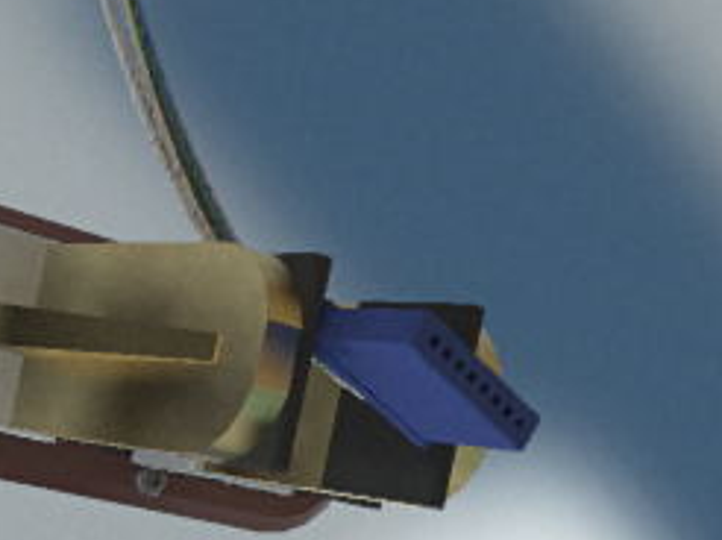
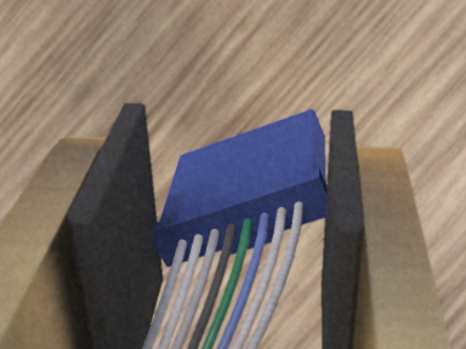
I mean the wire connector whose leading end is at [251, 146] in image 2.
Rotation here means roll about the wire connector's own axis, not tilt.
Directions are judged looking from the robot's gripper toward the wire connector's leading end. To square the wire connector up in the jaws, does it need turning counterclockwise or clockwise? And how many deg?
23 degrees clockwise
